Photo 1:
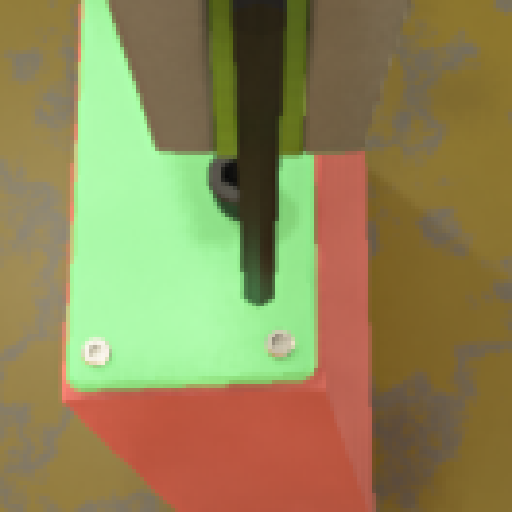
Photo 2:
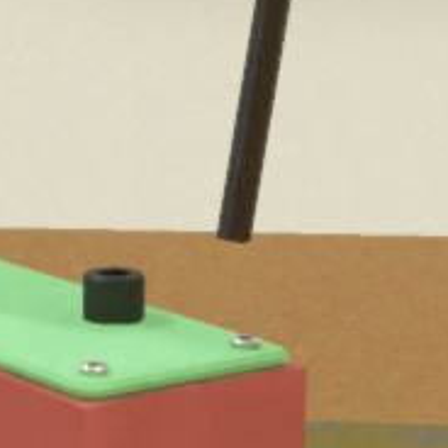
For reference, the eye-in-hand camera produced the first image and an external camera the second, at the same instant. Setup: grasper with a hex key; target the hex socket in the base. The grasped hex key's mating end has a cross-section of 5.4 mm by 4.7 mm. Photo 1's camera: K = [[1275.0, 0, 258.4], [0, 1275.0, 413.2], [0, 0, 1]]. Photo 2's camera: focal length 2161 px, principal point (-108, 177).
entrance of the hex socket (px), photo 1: (237, 172)
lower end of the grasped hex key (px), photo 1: (258, 290)
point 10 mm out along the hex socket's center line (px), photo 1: (226, 141)
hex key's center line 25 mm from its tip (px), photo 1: (258, 221)
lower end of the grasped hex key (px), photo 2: (233, 240)
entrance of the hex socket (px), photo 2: (113, 272)
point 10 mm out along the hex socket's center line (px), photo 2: (114, 212)
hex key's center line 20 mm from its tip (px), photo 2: (254, 111)
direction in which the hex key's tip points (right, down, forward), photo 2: [-0.14, 0.98, 0.12]
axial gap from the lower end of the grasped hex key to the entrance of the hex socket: 8.8 mm
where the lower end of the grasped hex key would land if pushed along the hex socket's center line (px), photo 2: (231, 296)
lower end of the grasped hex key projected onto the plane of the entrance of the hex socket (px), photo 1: (267, 312)
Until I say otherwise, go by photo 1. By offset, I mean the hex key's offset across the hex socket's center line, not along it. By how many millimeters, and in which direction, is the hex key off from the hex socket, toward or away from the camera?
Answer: 23.7 mm toward the camera
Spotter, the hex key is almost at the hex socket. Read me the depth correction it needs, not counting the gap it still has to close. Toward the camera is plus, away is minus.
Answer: -23.7 mm
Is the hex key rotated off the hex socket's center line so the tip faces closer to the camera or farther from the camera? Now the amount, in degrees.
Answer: 5 deg farther
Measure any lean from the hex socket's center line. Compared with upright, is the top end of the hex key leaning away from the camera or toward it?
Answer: toward
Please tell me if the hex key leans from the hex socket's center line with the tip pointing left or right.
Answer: left
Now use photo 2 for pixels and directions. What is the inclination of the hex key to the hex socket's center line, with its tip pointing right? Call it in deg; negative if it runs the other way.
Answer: -8
